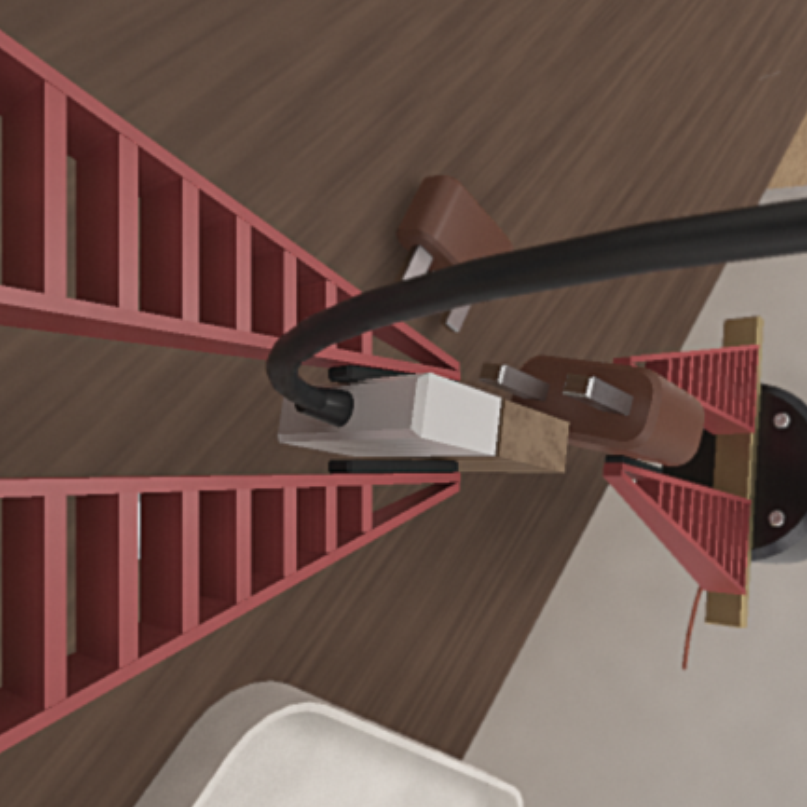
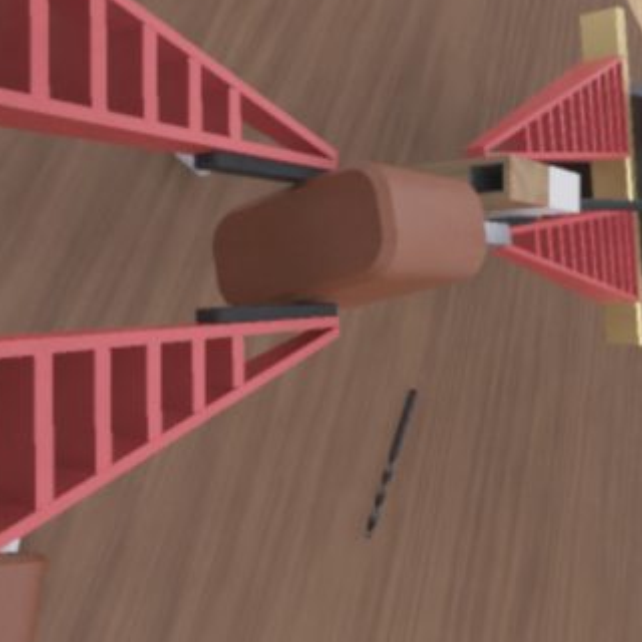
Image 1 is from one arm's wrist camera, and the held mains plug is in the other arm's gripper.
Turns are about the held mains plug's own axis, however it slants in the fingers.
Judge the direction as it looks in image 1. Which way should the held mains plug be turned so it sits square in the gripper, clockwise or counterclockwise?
counterclockwise
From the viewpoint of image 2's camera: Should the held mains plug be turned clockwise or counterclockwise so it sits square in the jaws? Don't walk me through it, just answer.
clockwise
